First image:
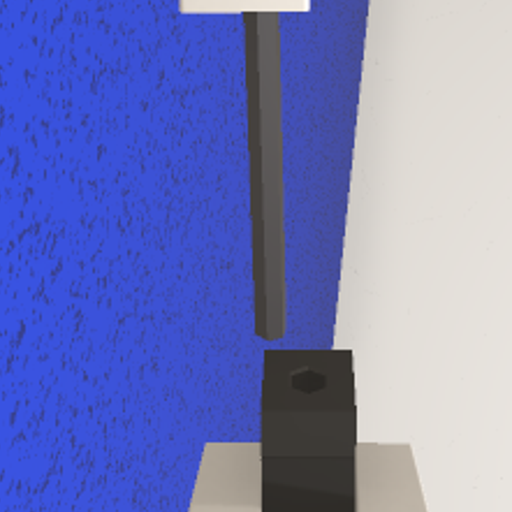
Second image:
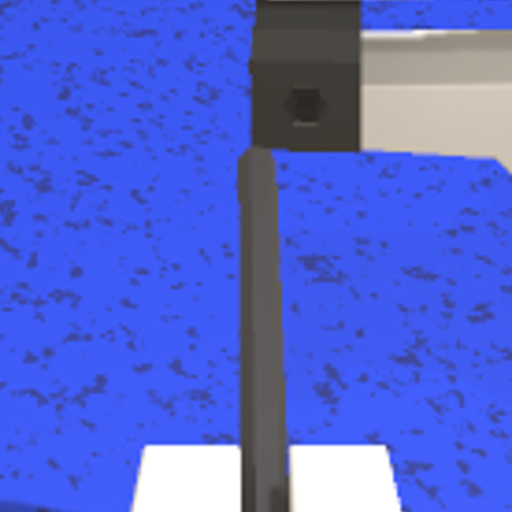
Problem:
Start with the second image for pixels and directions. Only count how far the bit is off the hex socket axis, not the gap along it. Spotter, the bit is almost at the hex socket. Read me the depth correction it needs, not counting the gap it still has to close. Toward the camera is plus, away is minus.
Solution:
+4 mm
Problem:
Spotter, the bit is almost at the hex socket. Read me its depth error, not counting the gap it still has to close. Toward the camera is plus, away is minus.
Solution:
-4 mm
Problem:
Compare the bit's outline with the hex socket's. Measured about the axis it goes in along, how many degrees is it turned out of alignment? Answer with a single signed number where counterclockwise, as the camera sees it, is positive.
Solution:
-11 degrees
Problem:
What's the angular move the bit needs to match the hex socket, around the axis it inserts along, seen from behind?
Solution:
11 degrees counterclockwise
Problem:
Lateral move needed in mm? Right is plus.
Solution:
4 mm
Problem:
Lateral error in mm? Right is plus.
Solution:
-4 mm
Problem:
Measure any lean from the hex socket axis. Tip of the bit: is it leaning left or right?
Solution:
Left.
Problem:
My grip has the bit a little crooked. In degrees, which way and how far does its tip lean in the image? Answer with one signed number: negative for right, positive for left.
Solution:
4°
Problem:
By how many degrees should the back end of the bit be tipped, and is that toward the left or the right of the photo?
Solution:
4°, toward the left.
